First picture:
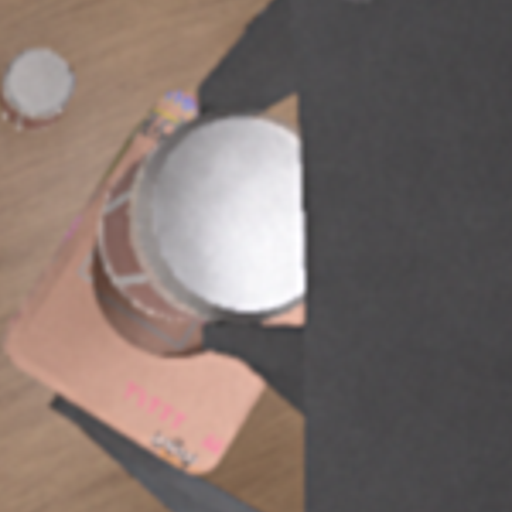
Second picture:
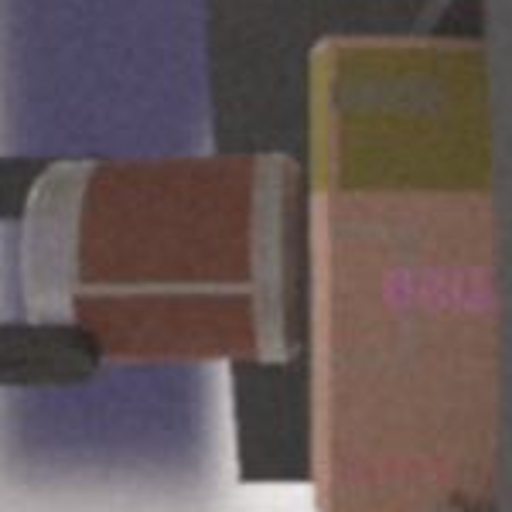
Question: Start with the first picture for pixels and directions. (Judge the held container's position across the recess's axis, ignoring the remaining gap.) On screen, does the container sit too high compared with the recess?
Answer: Yes
